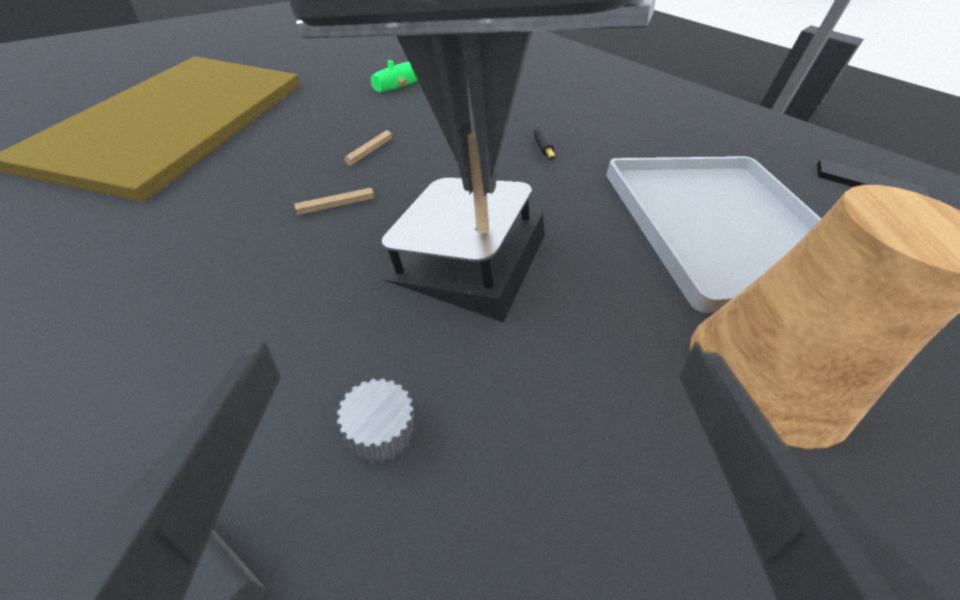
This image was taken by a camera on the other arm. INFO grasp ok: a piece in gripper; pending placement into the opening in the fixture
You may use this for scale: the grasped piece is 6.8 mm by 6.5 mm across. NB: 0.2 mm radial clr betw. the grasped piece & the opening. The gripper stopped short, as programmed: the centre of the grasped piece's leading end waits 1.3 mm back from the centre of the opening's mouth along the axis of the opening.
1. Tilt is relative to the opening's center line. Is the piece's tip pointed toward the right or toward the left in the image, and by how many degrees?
Toward the left, 3.7°
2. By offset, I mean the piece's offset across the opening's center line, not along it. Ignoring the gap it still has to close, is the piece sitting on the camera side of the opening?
Yes
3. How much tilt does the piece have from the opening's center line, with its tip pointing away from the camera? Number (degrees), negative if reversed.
0.9
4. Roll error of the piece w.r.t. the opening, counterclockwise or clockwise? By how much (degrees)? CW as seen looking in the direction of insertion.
Hard to tell from this view: somewhere between 4.0° clockwise and 28.0° counterclockwise. I'd look again from closer, or from another side.
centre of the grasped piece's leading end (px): (483, 229)
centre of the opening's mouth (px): (481, 228)
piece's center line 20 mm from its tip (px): (480, 194)
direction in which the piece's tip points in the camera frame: [0.07, 0.73, 0.68]
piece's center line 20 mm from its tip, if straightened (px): (477, 194)
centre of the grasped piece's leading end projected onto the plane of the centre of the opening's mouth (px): (483, 232)
